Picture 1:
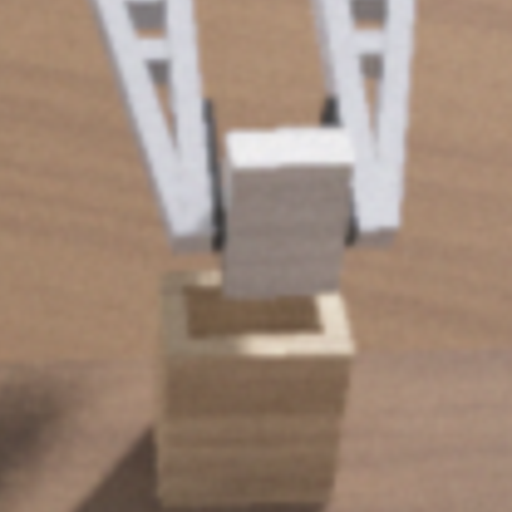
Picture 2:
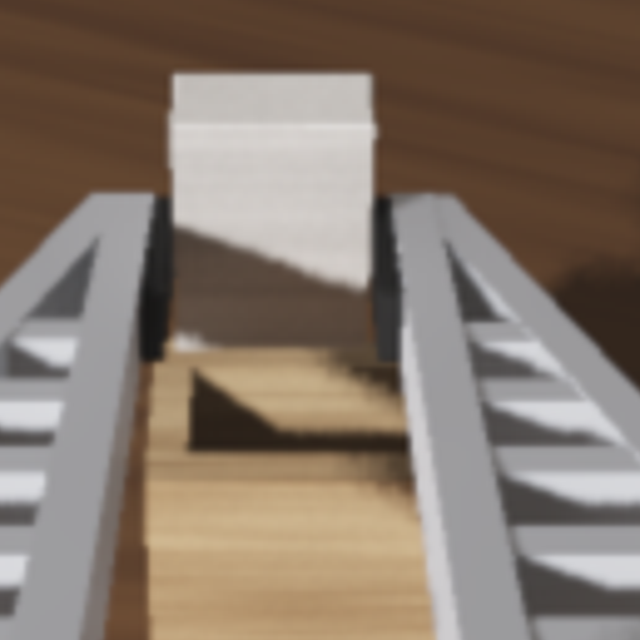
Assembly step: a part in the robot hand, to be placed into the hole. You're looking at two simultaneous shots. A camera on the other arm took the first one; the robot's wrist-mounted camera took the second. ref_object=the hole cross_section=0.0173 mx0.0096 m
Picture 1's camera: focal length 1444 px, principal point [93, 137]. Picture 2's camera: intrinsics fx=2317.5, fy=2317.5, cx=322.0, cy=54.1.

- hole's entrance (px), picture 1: [253, 310]
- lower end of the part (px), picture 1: [277, 279]
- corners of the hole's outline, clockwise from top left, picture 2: [191, 366], [412, 367], [417, 454], [186, 452]
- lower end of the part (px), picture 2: [271, 323]
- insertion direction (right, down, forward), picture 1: [0.01, 0.80, 0.60]
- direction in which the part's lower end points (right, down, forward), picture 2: [-0.02, 0.83, 0.56]
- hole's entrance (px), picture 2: [302, 409]
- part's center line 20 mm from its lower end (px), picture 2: [272, 107]
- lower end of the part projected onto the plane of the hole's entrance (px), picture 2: [271, 392]
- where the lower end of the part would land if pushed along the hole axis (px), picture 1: [273, 320]
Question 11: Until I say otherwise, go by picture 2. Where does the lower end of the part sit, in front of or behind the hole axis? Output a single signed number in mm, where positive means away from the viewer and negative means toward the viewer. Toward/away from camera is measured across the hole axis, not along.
1.9
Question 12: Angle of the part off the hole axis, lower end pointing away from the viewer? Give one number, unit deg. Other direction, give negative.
0
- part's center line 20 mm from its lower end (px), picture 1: [289, 152]
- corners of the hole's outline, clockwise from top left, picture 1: [182, 286], [314, 283], [326, 335], [188, 339]
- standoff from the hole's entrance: 7.0 mm
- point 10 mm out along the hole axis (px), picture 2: [303, 309]
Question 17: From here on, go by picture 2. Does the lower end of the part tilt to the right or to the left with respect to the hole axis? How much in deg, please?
0°
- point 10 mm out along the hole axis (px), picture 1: [257, 251]
